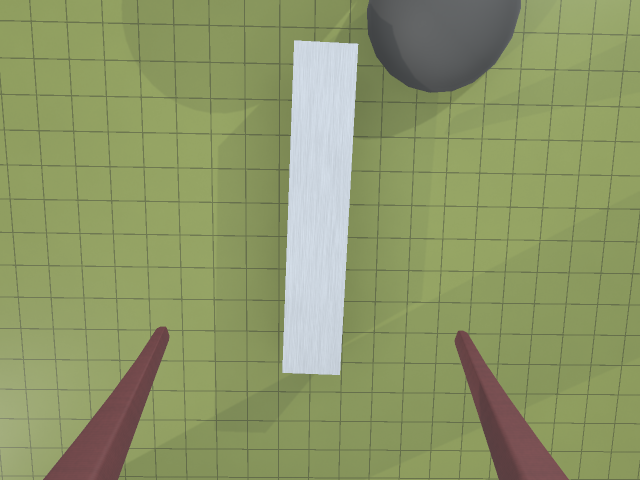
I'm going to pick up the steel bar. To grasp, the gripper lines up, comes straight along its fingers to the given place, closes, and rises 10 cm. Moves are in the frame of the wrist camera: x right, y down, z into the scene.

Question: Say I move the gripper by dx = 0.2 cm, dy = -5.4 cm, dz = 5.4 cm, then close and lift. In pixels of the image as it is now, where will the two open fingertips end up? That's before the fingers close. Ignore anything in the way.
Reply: (218, 192) and (419, 195)

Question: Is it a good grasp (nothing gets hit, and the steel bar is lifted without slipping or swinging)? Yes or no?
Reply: Yes
